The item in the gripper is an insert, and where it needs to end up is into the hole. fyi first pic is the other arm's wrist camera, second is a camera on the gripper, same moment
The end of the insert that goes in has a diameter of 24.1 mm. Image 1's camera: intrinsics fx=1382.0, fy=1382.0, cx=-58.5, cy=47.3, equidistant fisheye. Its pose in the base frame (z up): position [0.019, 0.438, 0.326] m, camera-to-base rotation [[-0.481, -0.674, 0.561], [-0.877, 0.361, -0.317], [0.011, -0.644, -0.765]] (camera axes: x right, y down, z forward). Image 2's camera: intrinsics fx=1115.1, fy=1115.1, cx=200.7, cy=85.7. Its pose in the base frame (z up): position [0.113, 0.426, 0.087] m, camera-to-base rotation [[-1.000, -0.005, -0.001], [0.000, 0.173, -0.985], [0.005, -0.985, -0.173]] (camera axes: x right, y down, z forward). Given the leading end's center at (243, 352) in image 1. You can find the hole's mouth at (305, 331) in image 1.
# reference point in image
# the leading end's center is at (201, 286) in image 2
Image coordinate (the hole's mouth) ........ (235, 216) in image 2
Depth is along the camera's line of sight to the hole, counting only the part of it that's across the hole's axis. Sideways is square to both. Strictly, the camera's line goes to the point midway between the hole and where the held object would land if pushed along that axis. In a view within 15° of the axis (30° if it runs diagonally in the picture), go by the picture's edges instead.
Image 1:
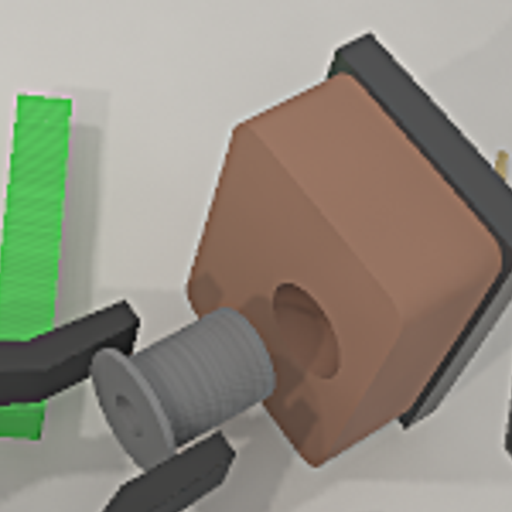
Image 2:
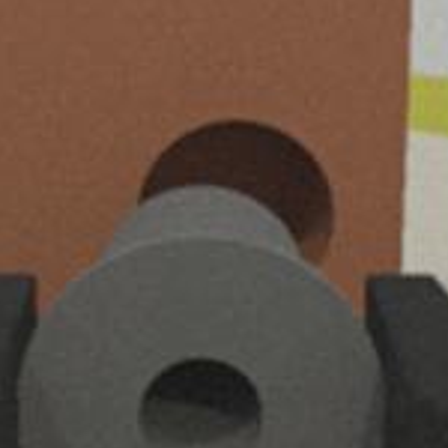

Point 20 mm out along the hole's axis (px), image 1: (238, 369)
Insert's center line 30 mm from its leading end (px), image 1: (137, 411)
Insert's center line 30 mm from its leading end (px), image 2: (201, 404)
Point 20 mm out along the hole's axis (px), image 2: (241, 268)
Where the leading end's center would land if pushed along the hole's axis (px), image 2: (201, 247)
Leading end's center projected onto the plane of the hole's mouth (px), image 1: (291, 325)

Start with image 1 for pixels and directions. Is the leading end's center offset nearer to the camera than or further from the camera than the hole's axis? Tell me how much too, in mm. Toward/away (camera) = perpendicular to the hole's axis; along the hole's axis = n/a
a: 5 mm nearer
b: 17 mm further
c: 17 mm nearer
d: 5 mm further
d

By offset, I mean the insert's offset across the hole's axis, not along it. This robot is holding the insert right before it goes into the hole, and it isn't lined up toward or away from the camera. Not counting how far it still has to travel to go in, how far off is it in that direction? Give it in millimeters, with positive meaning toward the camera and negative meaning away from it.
-5 mm

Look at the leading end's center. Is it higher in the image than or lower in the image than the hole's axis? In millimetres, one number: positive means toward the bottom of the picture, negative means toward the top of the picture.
-3

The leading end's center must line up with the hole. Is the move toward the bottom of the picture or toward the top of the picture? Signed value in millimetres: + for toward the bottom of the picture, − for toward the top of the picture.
3
